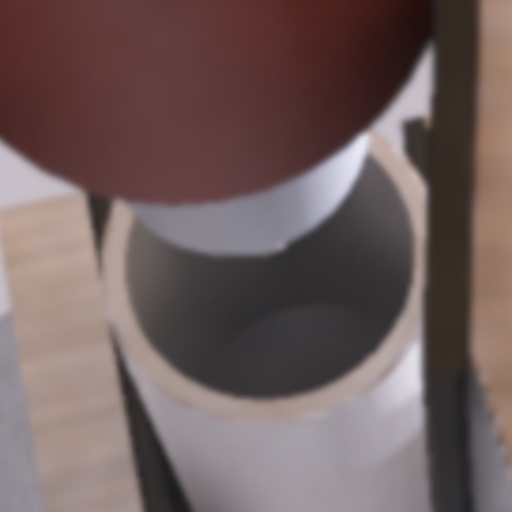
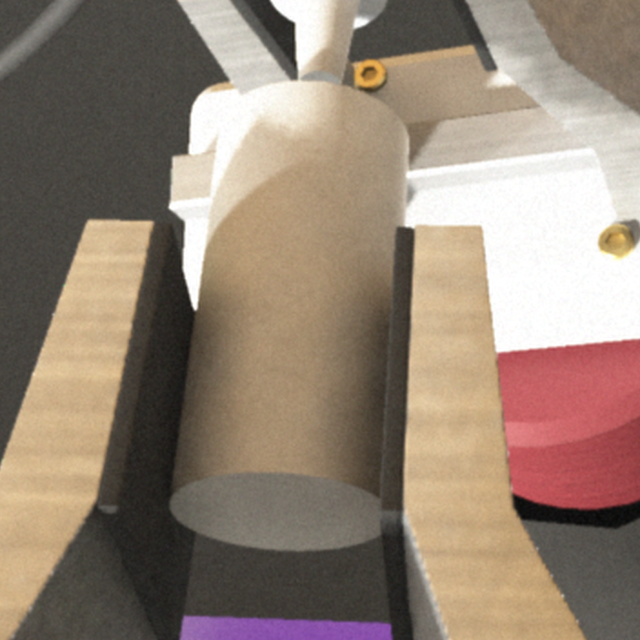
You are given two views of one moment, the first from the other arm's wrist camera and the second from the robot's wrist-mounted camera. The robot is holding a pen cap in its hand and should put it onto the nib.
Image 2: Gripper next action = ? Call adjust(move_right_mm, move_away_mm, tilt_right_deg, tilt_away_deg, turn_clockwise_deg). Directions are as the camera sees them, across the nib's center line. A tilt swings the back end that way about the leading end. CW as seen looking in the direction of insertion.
adjust(0.0, 0.0, 0, 0, 0)
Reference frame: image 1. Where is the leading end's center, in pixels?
(270, 257)
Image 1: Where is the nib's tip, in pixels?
(259, 215)
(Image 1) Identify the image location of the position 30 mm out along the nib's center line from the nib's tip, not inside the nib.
(309, 402)
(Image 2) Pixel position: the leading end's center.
(315, 136)
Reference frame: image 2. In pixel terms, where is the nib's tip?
(319, 84)
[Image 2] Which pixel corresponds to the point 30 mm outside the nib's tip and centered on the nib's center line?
(292, 396)
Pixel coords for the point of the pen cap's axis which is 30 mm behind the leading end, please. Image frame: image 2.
(285, 467)
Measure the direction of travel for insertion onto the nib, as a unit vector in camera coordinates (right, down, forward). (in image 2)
[0.03, -0.85, 0.53]
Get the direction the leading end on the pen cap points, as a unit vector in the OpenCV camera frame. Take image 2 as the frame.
[0.03, -0.85, 0.53]
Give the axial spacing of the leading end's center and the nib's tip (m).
0.0057 m
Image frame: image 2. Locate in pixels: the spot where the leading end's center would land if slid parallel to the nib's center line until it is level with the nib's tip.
(319, 84)
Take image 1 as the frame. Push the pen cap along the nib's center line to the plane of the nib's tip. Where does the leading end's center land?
(259, 215)
